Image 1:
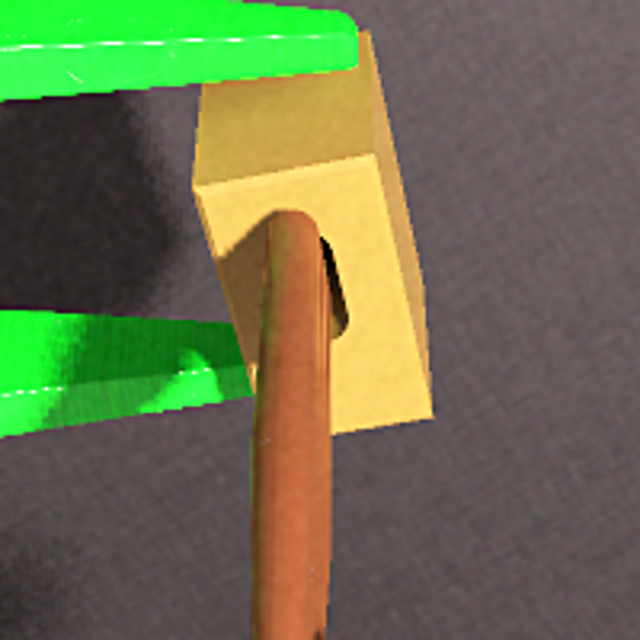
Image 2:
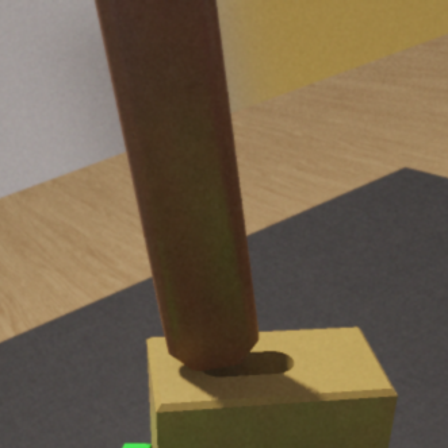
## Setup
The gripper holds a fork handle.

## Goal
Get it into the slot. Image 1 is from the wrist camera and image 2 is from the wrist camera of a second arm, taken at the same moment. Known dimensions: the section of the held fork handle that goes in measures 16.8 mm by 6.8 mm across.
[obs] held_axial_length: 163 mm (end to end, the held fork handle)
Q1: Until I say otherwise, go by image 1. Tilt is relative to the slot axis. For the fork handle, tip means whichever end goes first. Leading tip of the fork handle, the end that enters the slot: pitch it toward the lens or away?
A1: Toward the lens

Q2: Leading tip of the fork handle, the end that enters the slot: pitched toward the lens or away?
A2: Away

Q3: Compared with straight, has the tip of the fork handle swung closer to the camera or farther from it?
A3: farther

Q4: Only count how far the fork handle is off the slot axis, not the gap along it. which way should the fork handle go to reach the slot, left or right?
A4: right

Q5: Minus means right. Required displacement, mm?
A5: -1.6 mm

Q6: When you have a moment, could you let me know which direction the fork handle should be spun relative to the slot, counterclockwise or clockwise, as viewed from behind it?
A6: Counterclockwise

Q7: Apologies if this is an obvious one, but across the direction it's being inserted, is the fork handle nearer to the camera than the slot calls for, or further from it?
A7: nearer

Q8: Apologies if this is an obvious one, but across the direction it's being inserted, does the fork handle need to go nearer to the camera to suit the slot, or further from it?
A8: further
